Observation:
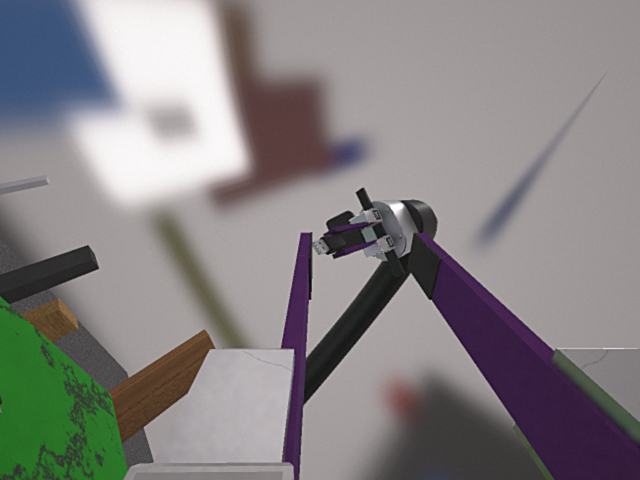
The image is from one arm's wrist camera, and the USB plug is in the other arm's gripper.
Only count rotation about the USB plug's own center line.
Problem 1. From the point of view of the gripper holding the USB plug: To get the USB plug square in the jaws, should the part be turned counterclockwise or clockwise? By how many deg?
Counterclockwise, 15.7°
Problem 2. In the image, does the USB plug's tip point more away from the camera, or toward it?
Toward
